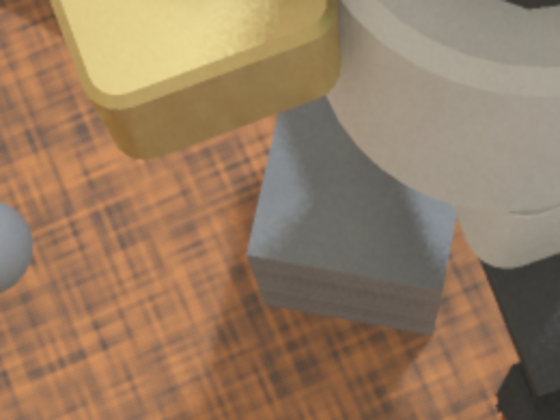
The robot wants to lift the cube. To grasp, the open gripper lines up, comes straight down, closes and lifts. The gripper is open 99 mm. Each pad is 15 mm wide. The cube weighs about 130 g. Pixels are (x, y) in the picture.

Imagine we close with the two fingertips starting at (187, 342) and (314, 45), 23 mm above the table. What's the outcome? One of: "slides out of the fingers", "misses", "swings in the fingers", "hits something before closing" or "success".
slides out of the fingers
